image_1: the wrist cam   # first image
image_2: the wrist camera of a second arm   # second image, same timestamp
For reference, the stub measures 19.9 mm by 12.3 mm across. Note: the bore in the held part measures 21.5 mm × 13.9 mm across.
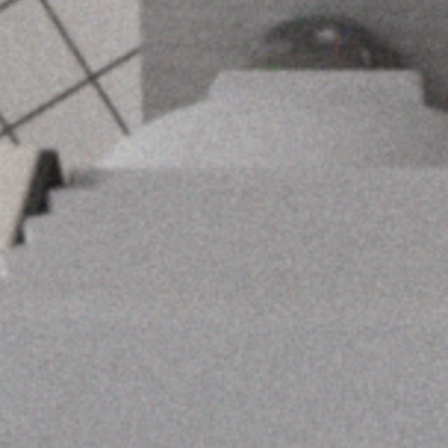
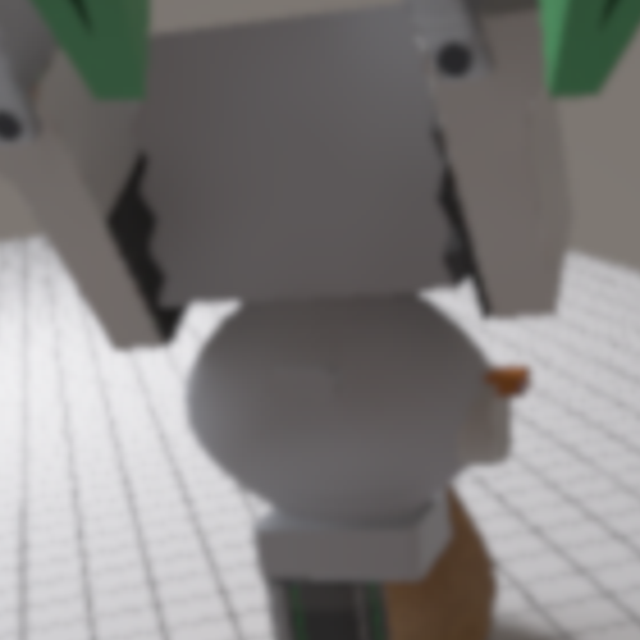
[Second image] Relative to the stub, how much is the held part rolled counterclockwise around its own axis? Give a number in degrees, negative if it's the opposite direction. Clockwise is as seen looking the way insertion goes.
1
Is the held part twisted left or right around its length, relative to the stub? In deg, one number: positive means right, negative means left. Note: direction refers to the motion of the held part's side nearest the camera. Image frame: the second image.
1
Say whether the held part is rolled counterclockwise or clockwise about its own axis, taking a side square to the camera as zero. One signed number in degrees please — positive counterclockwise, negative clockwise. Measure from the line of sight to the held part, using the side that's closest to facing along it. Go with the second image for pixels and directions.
-20
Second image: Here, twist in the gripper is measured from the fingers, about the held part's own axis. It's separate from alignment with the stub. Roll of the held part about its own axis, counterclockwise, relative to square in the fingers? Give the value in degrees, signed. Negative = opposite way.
0
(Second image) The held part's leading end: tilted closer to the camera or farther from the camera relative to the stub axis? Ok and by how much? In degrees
0°
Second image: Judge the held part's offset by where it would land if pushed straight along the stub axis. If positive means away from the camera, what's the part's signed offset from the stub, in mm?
-0.8 mm
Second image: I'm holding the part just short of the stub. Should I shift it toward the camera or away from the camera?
I should shift it away from the camera.
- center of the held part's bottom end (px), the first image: (321, 142)
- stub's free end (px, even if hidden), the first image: (280, 148)
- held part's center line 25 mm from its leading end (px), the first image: (306, 200)
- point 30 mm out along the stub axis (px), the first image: (252, 220)
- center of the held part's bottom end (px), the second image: (356, 557)
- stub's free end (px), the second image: (322, 570)
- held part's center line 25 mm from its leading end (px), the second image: (338, 407)
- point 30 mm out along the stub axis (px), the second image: (296, 391)
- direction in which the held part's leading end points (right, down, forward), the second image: [0.11, 0.94, 0.31]
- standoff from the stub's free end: 1.8 mm
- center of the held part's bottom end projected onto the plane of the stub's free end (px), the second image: (357, 567)
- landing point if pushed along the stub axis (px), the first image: (322, 138)
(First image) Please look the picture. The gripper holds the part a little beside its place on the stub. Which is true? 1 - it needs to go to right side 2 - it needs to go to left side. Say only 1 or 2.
2
